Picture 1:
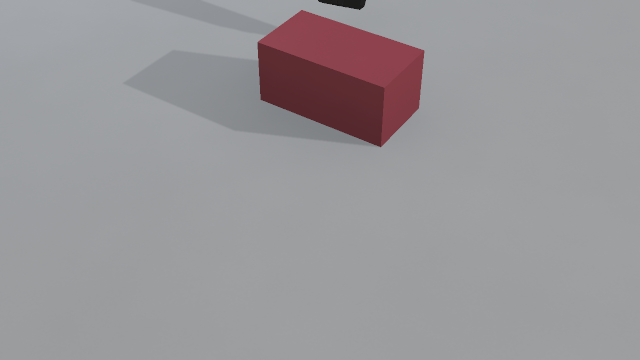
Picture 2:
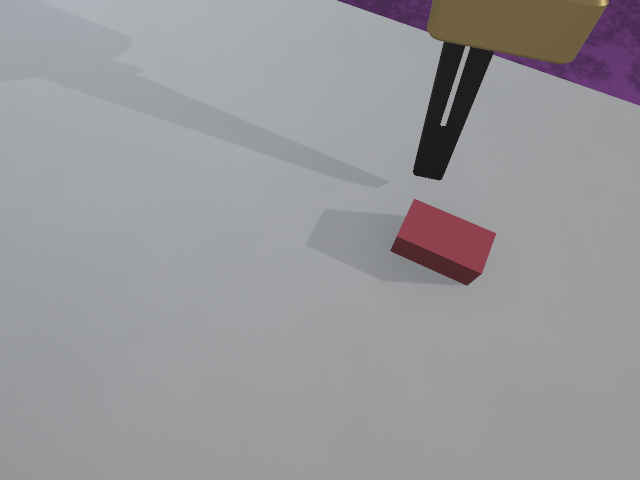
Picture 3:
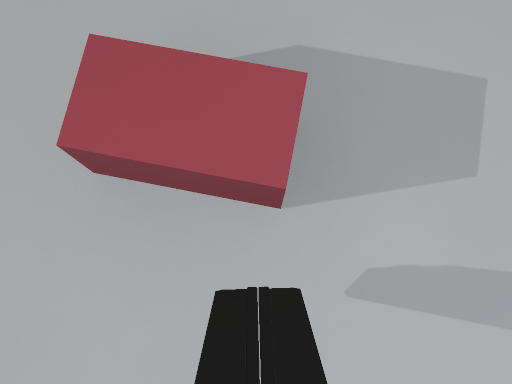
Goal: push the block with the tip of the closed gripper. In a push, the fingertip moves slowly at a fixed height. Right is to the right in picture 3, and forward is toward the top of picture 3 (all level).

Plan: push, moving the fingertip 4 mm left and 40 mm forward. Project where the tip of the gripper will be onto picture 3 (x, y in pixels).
(243, 130)

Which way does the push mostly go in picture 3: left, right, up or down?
up

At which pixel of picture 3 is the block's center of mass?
(191, 127)

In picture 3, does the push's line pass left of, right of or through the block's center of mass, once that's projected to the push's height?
Right of it

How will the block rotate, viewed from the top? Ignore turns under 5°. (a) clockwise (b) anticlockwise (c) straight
b

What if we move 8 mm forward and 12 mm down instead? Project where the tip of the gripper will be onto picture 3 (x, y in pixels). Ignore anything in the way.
(259, 267)
